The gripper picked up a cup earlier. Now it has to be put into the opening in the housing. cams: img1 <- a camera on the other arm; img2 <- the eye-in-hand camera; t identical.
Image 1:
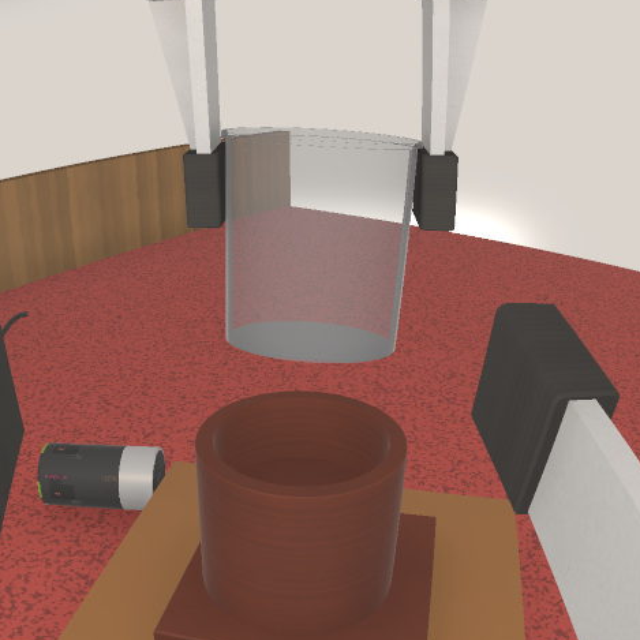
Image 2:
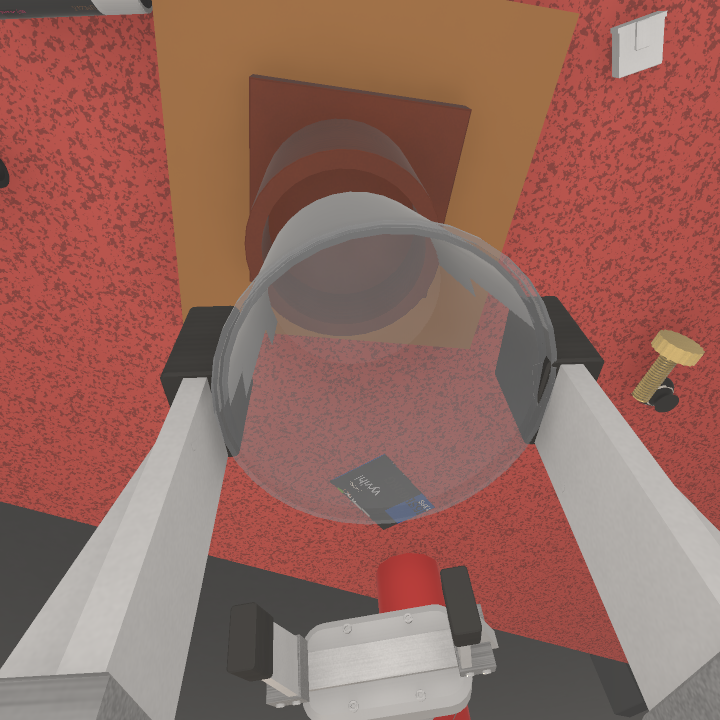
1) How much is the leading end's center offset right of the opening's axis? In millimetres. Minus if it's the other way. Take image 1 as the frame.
2.3
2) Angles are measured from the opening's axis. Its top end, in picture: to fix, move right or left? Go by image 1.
left
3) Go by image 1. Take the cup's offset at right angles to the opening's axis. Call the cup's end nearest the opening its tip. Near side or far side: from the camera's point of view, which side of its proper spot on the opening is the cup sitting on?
Far side
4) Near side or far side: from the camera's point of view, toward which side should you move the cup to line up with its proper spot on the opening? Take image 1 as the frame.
Near side
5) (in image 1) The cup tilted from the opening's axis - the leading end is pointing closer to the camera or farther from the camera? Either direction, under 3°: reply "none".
Closer
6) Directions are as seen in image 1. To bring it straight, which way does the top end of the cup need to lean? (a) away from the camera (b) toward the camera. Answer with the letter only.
b
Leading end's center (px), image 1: (310, 341)
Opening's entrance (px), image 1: (301, 437)
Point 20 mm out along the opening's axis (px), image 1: (302, 383)
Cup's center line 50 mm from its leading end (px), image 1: (319, 184)
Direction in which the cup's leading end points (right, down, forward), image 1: [-0.04, 0.95, 0.30]
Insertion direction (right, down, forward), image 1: [0.03, 0.90, 0.44]
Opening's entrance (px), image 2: (344, 254)
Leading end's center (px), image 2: (355, 285)
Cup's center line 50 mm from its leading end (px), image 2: (377, 358)
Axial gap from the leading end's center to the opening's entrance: 33.4 mm
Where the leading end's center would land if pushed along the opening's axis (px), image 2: (350, 243)
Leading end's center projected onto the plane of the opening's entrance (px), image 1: (308, 431)
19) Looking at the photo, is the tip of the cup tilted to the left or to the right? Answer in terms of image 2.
To the left.
